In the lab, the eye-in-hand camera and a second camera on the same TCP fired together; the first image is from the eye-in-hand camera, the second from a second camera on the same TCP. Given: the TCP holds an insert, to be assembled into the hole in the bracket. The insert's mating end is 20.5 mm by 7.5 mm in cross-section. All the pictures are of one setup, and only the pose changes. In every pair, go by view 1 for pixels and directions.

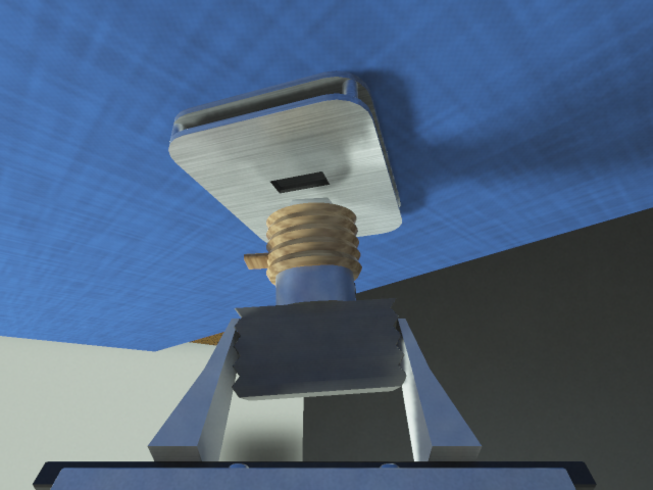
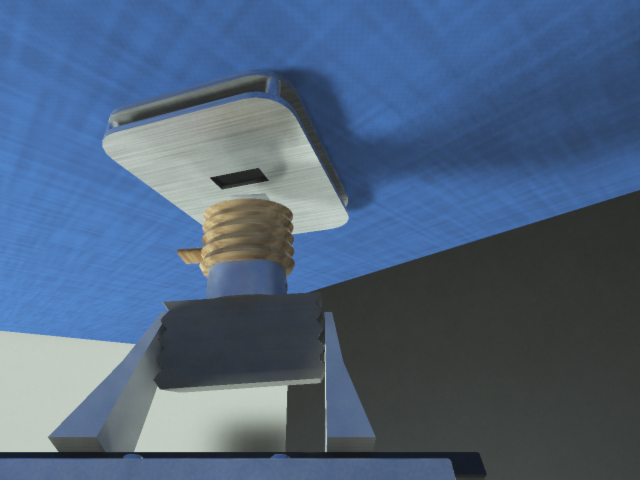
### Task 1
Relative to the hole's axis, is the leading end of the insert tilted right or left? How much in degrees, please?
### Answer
3.4° left

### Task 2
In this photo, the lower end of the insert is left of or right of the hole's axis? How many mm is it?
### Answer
5 mm right

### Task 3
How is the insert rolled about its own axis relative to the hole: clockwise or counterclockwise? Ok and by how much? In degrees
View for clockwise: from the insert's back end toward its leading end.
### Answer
17.7° clockwise

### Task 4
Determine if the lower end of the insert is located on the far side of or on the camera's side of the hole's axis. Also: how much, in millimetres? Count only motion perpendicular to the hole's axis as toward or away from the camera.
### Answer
2 mm to the far side

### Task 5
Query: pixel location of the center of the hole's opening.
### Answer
(300, 182)

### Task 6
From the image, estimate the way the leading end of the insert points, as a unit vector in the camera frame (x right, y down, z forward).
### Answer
[-0.06, -0.90, 0.42]

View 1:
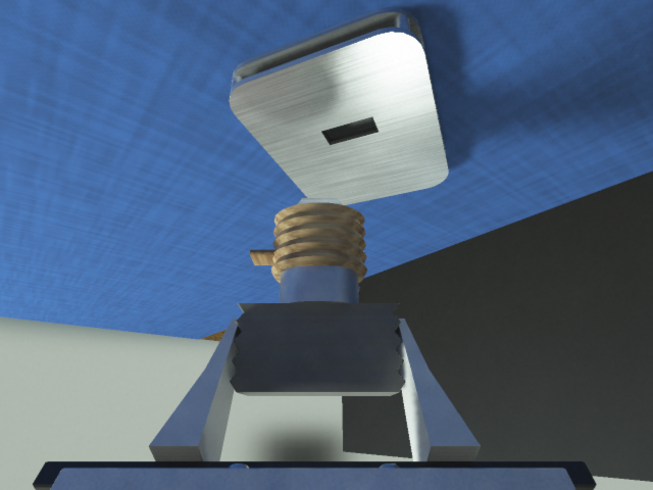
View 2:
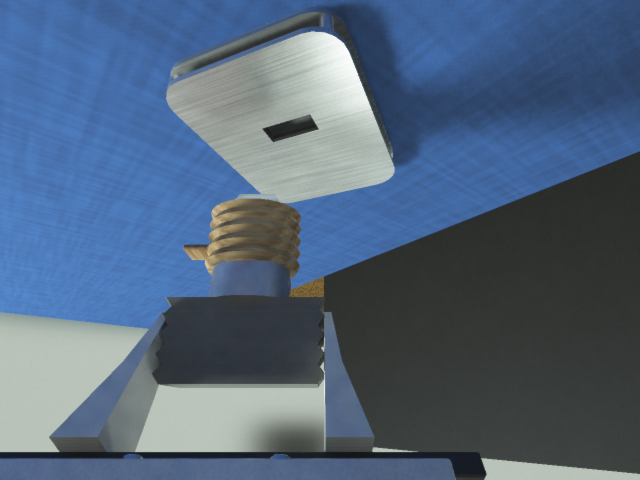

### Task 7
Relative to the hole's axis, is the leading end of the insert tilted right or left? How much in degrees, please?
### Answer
0.2° right

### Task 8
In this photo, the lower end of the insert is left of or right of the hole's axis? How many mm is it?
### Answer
13 mm left

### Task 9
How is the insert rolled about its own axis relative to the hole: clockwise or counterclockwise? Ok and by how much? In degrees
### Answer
22.4° clockwise

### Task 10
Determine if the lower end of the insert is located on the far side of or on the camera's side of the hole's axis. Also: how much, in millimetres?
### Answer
5 mm to the far side

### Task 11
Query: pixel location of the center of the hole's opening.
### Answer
(350, 131)

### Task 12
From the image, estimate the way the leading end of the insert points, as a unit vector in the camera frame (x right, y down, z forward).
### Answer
[0.00, -0.91, 0.42]

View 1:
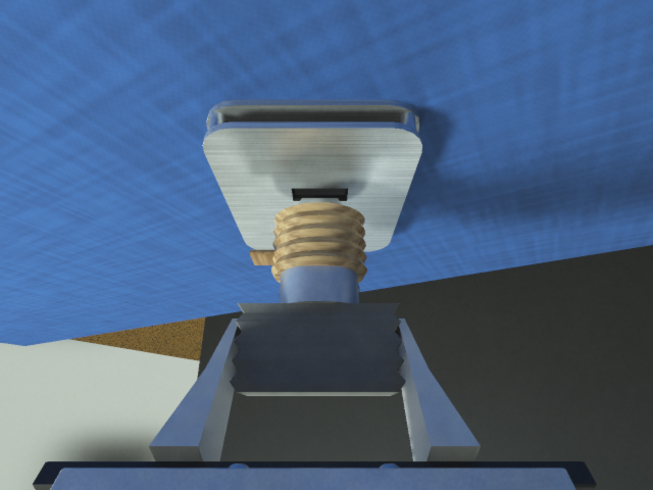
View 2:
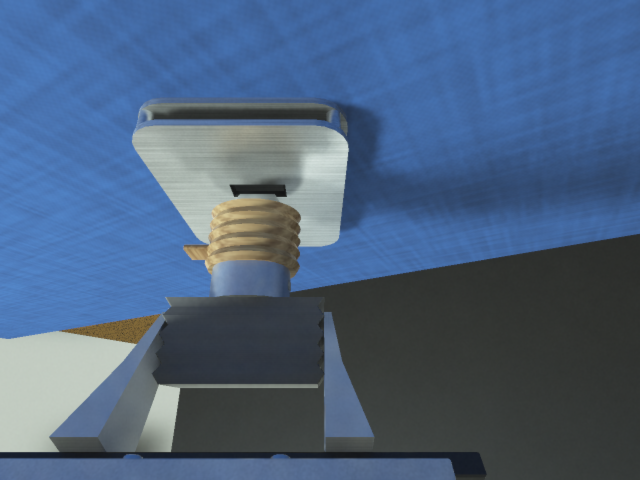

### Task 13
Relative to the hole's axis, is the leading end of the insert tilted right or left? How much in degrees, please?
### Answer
0.0°

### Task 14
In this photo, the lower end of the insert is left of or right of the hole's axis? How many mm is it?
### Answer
0 mm

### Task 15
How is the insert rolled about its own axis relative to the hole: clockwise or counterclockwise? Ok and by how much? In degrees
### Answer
0.0°

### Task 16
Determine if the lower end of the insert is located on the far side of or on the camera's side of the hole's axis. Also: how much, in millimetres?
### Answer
0 mm

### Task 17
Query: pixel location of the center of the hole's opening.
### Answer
(319, 194)

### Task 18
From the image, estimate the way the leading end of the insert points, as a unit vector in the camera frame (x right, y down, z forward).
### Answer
[0.00, -0.91, 0.42]

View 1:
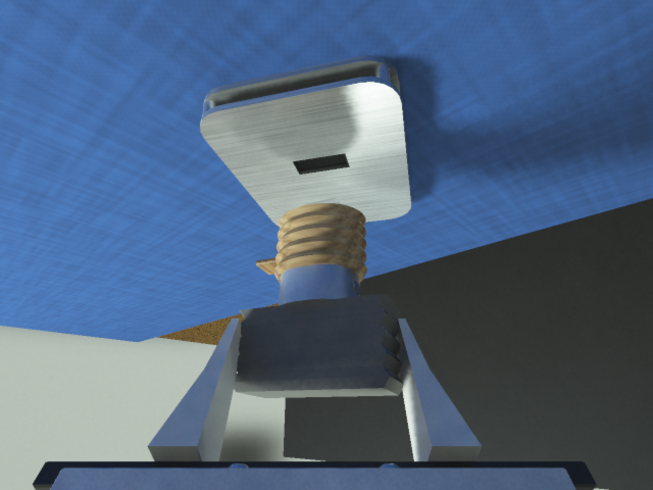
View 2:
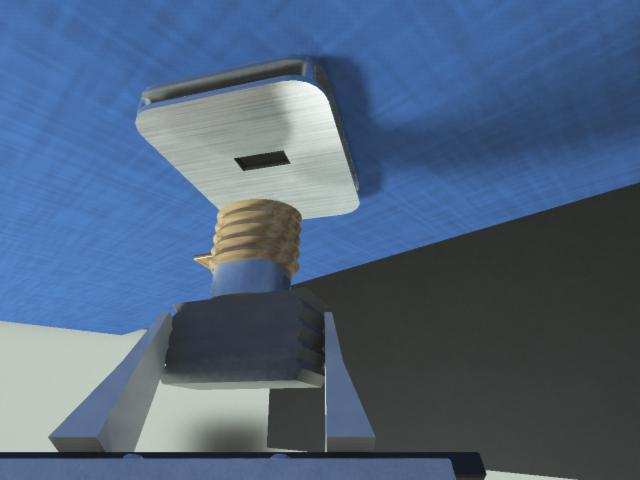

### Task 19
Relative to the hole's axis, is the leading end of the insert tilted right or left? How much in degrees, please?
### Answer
1.6° right

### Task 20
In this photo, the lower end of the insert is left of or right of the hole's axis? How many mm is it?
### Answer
0 mm

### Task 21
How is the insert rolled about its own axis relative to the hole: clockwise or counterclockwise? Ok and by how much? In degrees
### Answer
8.5° counterclockwise

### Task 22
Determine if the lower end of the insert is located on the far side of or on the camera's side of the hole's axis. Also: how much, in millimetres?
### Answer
2 mm to the far side

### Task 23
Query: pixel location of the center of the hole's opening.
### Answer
(321, 164)

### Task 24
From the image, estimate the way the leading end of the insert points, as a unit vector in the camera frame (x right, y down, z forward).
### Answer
[0.02, -0.89, 0.46]
